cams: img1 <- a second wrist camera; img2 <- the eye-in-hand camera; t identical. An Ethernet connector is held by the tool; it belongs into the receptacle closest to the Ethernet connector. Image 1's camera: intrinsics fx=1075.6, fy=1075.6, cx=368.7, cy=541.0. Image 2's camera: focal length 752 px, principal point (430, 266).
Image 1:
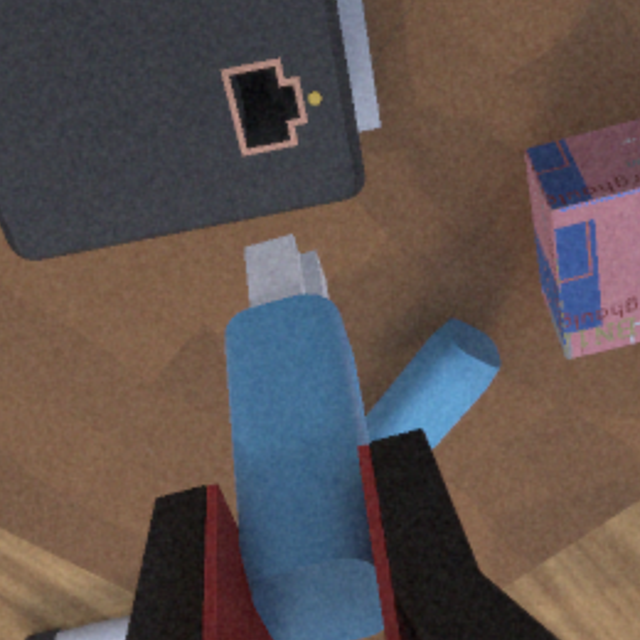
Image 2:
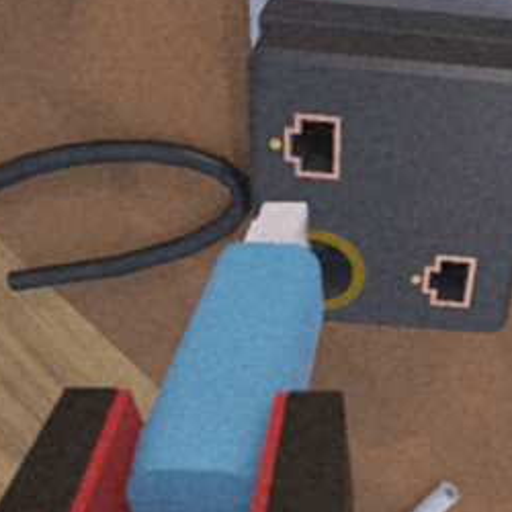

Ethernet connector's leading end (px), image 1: (281, 274)
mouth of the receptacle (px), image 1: (260, 108)
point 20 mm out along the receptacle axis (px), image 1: (267, 173)
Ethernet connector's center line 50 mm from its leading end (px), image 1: (318, 562)
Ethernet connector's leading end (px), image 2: (288, 233)
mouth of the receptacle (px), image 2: (317, 147)
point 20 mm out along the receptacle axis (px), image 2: (304, 195)
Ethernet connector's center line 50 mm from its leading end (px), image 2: (213, 472)
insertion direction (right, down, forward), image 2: [0.00, -0.58, 0.81]
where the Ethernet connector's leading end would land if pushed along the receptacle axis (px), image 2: (317, 128)
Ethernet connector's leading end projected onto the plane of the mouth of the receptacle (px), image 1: (266, 133)

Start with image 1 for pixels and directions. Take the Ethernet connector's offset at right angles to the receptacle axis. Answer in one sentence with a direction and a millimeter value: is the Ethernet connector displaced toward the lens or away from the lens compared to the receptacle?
It is displaced 4.1 mm away from the lens.

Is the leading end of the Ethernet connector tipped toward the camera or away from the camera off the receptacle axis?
toward

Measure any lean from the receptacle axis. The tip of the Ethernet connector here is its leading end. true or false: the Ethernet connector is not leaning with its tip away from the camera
true

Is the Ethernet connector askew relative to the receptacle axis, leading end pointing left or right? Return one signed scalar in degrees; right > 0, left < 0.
-1

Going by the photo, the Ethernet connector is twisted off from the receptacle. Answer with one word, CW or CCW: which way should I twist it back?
CW

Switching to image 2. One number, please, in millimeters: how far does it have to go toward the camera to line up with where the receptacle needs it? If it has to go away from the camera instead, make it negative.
-4.0 mm
